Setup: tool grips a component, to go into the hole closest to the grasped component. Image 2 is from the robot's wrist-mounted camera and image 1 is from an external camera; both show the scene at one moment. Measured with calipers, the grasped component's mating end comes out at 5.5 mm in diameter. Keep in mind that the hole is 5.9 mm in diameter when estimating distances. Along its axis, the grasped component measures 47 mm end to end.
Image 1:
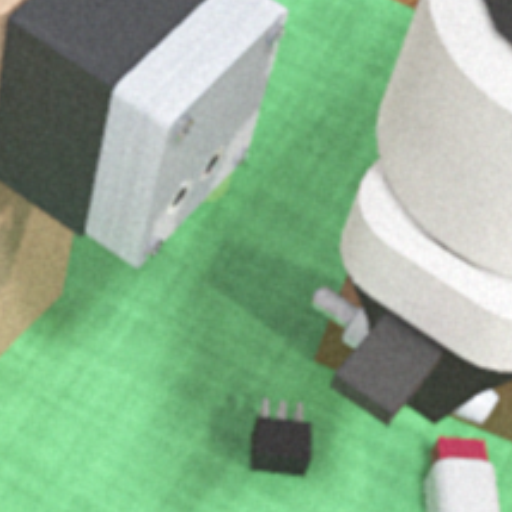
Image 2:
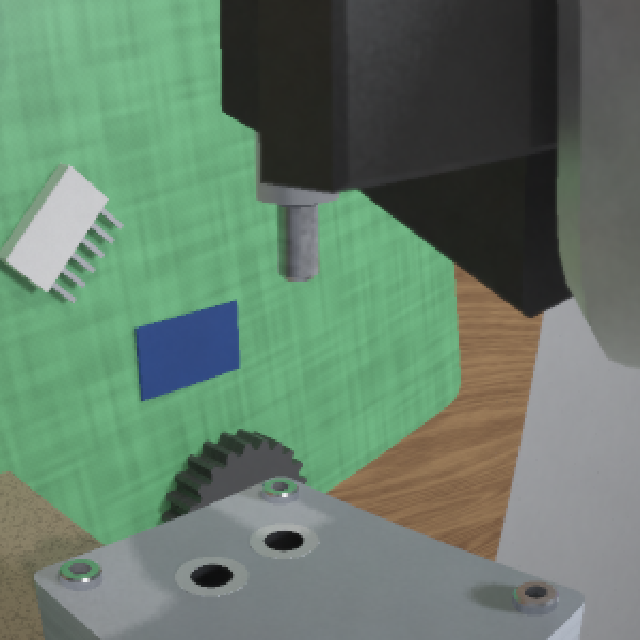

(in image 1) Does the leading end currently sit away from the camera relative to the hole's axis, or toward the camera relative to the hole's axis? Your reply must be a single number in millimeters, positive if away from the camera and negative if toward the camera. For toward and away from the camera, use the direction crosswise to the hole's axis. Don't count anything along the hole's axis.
-2.4
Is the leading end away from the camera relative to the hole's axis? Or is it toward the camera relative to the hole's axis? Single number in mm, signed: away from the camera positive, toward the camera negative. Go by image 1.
-2.4
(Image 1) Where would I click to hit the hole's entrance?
(179, 196)
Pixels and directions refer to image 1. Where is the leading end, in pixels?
(316, 294)
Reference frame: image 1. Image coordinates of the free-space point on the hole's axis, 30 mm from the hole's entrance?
(282, 266)
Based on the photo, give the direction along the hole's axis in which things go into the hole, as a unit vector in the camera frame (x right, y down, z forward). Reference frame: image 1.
[-0.78, -0.53, 0.33]
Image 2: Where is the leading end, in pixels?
(298, 278)
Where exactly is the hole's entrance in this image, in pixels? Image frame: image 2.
(284, 540)
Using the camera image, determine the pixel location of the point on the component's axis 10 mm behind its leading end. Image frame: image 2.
(297, 205)
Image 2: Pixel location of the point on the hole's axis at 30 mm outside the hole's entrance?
(280, 355)
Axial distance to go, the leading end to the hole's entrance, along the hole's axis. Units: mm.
40.9 mm
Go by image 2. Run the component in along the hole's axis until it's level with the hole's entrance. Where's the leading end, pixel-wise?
(301, 539)
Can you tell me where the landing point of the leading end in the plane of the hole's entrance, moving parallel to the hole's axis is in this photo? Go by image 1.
(175, 198)
